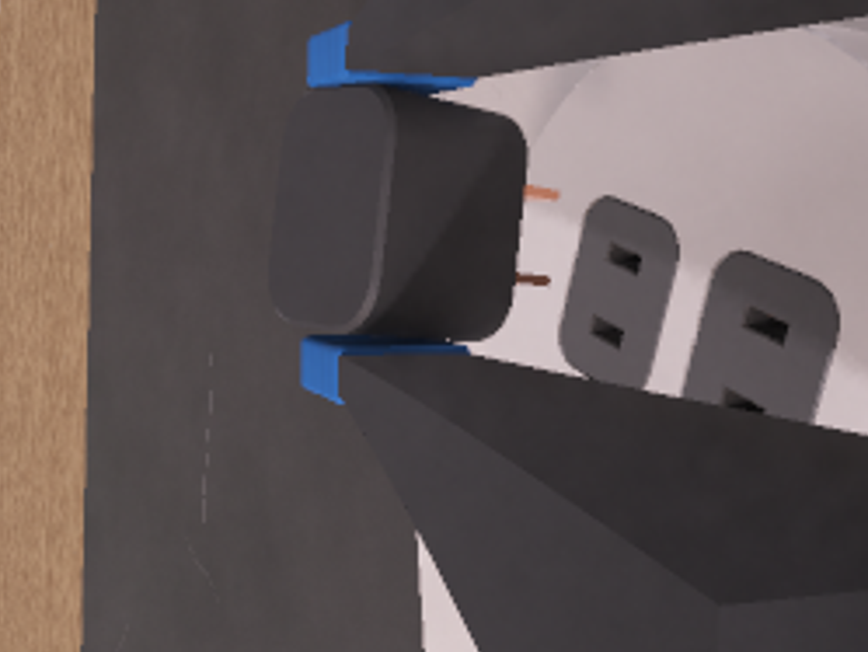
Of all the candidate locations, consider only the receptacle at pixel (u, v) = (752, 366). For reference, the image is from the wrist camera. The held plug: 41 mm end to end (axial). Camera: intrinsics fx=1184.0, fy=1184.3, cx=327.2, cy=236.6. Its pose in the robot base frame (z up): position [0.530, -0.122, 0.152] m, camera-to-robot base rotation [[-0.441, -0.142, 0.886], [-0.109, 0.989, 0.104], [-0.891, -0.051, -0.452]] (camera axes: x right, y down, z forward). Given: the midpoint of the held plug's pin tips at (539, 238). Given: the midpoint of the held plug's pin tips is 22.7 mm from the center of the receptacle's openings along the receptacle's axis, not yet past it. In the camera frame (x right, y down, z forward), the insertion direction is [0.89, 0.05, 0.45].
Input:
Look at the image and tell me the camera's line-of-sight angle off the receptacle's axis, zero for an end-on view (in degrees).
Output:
43
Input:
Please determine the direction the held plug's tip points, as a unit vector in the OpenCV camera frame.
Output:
[0.78, 0.10, 0.62]
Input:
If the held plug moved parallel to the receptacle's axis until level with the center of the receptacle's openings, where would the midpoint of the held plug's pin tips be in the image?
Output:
(656, 245)
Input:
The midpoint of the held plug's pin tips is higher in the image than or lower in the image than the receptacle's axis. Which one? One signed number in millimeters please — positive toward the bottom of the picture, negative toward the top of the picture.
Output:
-17.6
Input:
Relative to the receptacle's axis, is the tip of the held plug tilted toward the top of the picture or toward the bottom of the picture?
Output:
down
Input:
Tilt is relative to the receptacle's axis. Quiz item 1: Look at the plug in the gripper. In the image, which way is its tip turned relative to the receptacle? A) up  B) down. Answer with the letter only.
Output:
B
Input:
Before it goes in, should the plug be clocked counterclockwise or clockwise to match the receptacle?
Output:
clockwise
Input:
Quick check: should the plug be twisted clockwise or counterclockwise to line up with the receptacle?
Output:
clockwise
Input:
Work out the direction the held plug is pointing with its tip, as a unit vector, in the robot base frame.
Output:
[0.19, 0.08, -0.98]
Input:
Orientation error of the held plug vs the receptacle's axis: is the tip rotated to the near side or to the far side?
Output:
far side
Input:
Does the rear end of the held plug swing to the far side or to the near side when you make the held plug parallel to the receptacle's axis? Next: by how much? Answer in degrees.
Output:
12° to the far side
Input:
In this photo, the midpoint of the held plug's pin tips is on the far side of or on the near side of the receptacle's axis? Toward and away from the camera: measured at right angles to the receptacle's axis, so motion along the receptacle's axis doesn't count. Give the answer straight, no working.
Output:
far side
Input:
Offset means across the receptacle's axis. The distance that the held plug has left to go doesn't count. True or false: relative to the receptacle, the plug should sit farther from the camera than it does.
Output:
False
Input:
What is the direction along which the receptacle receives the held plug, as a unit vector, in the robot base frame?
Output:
[0.00, 0.00, -1.00]
